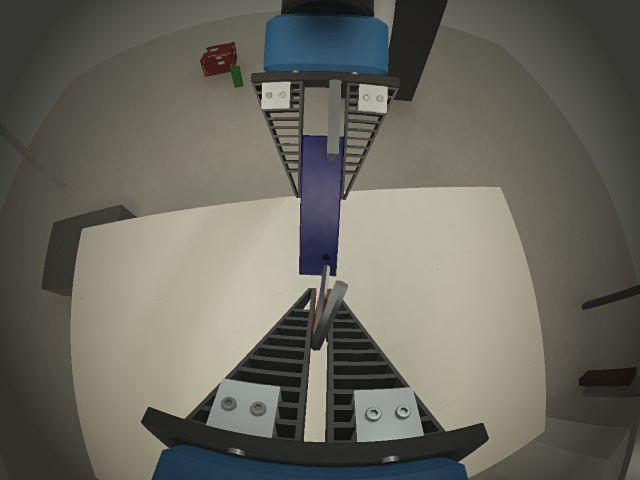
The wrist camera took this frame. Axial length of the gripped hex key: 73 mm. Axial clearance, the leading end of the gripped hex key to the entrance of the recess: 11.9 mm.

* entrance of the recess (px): [325, 257]
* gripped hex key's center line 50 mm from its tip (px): [320, 311]
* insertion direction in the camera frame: [0.03, -0.26, 0.96]
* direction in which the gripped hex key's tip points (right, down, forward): [0.07, -0.27, 0.96]
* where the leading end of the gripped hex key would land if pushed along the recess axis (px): [326, 261]
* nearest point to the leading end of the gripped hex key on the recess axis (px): [325, 263]
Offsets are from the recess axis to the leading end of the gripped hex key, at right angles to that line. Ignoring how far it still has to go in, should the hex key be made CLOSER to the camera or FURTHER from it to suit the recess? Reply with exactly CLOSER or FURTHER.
CLOSER
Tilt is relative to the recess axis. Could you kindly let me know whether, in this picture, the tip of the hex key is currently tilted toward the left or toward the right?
The tip is tilted toward the right.
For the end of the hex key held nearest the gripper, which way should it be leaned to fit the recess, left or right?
right
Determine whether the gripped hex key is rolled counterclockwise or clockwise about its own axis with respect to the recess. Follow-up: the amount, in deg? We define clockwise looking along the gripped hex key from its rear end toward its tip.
Hard to tell from this view: somewhere between 44° clockwise and 9° clockwise. I'd look again from closer, or from another side.
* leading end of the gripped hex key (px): [326, 267]
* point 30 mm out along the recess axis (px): [325, 275]
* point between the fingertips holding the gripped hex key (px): [321, 293]
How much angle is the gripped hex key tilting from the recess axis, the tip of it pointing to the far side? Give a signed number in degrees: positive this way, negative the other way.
0
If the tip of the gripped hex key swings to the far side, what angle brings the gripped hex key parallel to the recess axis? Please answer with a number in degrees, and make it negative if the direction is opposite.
0
